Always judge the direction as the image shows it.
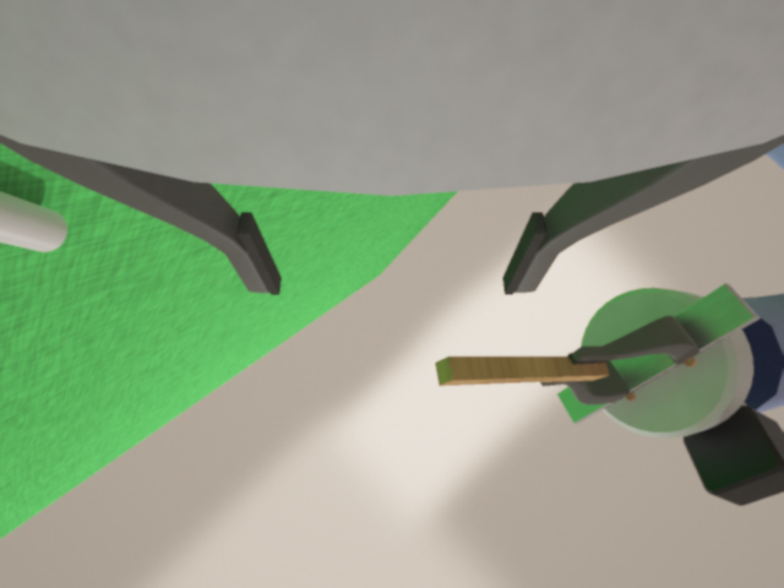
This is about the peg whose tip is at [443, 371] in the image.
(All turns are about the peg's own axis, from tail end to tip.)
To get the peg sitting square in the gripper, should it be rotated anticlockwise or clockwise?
anticlockwise
